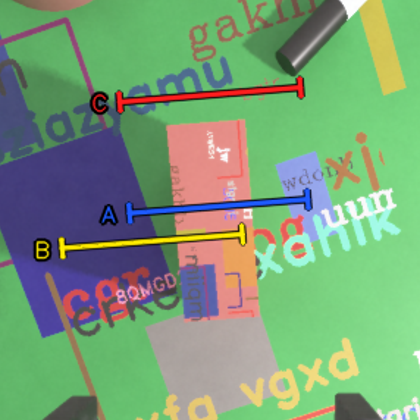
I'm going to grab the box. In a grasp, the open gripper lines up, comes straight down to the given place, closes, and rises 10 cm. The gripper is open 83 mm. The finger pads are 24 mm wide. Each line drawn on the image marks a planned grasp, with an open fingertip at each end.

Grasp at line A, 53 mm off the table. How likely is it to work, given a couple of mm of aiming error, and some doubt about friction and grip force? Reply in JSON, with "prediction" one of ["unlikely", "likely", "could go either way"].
{"prediction": "likely"}
